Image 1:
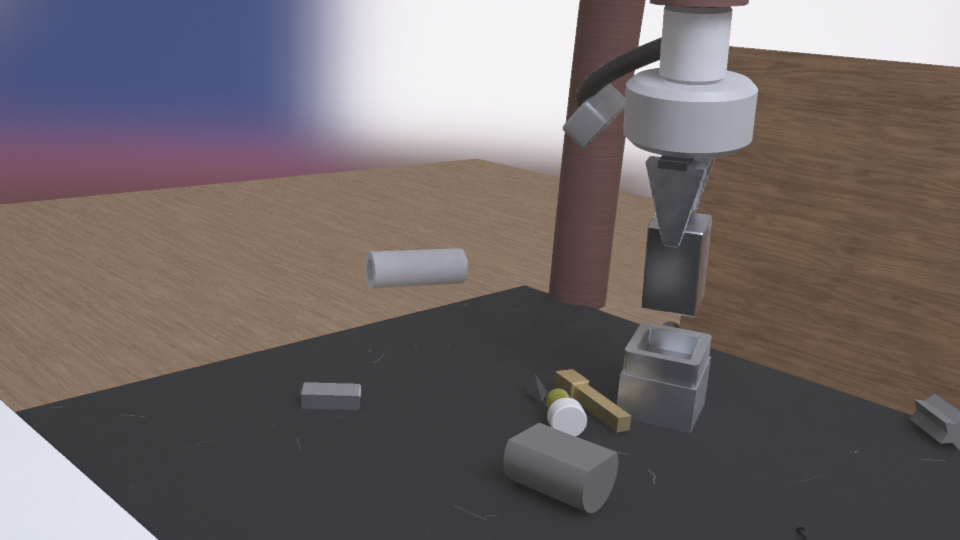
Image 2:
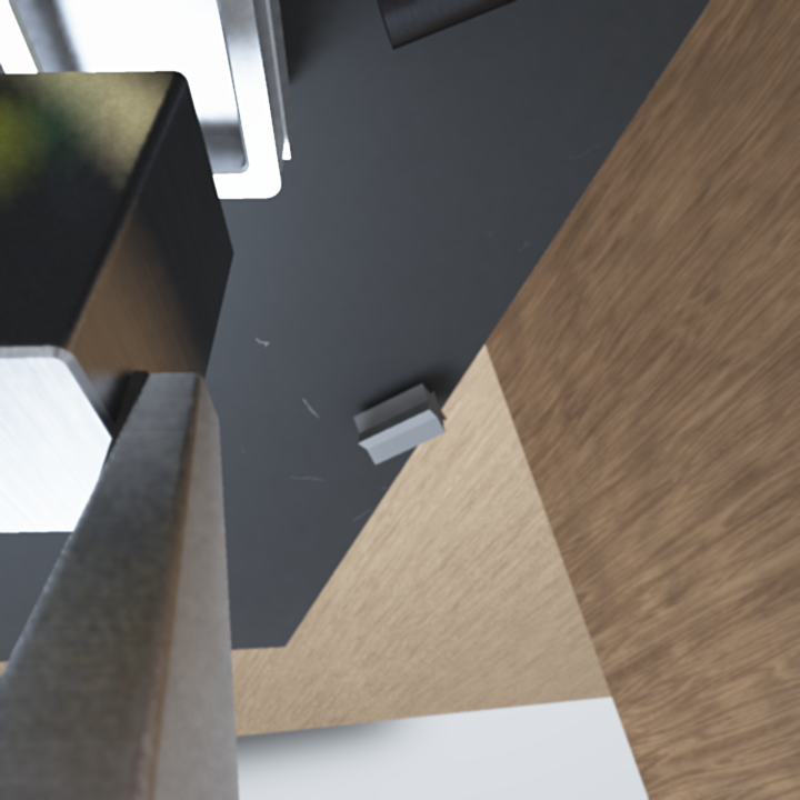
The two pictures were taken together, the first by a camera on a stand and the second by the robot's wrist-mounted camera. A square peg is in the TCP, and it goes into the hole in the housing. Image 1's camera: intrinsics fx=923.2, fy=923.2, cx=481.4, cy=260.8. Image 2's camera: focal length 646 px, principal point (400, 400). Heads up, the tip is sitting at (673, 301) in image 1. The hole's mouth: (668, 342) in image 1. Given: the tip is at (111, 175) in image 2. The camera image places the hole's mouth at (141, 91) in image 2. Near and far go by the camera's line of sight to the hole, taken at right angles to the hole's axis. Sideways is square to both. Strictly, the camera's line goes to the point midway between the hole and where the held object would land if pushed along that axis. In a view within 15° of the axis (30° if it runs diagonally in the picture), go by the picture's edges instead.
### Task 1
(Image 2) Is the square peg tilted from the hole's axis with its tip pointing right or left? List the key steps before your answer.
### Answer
Tip at (111, 175)
50 mm back along its center line: (13, 381)
If it were straight, that would be at (27, 383)
The difference has a component of 13.9 px left
At about 8.41 px/mm, that's 13.9 / 8.41 = 1.7 mm
Its tail end leans asin(1.7 / 50) = 2° that way, so its tip points right
So: right
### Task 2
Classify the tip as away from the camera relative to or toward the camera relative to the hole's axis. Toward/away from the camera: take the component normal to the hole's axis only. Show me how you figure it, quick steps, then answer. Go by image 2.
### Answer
Image 2: tip at (111, 175), hole at (141, 91)
Image 1: tip at (673, 301), hole at (668, 342)
Let g be the gap along the axis, d the offset away from image 2's camera, and s the offset to the right in image 2
s ≈ 0.6 mm
In image 2 it looks 15.9 mm out along the axis: 0.51 g + 0.86 d = 15.9
In image 1 it looks 29.6 mm out along the axis: 0.89 g - 0.32 d + 0.32 s = 29.6
Solving: g = 32.7 mm, d = -0.9 mm
So: toward
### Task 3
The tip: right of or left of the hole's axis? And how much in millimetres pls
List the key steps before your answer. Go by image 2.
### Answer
Tip at (111, 175), hole at (141, 91)
Gap along the axis ≈ 32.6 mm
Pushed straight in, it lands at (145, 90)
Its miss has a component of 3.2 px right
Scale that way ≈ 5.31 px/mm
Offset = 3.2 / 5.31 = 0.6 mm
So: right, 0.6 mm
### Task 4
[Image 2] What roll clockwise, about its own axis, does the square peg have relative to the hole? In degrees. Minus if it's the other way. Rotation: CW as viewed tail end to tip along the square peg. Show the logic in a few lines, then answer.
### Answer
Across its tip, its midline runs from (12, 177) to (210, 173)
Matched to the hole, that would run from (11, 175) to (210, 175)
So it's rolled about 1° counterclockwise
So: -1
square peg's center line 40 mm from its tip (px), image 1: (677, 250)
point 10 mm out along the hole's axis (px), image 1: (670, 330)
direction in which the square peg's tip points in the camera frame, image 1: [0.00, 0.91, 0.41]
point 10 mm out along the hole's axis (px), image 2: (131, 115)
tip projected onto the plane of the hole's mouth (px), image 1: (668, 341)
